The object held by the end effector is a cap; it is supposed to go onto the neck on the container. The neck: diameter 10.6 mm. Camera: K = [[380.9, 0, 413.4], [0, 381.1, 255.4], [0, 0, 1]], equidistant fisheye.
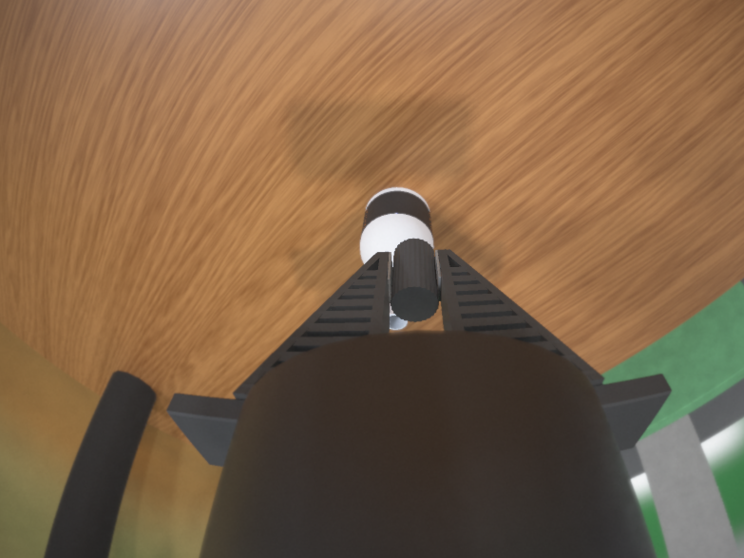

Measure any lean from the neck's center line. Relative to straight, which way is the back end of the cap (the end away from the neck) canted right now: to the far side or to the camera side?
Camera side
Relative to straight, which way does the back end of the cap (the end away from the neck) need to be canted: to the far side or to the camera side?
Far side
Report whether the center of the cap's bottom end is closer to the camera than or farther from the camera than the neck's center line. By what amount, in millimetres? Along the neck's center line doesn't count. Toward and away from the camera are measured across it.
Closer, 37 mm
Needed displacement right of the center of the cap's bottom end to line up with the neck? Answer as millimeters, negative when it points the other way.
-8
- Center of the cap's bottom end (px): (414, 255)
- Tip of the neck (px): (395, 322)
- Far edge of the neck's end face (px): (395, 330)
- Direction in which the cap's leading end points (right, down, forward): [-0.01, -0.57, 0.82]
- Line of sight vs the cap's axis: 35°
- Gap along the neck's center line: 1 mm
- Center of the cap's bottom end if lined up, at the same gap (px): (395, 323)
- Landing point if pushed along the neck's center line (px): (414, 254)
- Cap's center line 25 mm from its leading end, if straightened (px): (416, 303)
